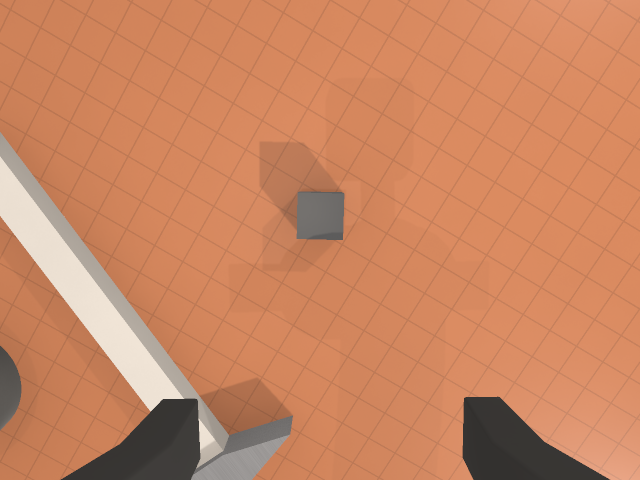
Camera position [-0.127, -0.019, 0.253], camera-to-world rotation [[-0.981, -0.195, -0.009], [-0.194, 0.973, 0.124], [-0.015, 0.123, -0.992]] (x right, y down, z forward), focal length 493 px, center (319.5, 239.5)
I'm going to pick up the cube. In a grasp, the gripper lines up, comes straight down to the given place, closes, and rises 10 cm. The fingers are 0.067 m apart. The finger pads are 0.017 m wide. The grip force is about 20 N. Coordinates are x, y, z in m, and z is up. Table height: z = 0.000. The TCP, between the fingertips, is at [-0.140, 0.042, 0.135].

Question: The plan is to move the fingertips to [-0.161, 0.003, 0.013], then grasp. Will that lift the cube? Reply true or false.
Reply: false

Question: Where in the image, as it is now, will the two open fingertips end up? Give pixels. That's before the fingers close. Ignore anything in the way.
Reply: [317, 237] and [454, 236]
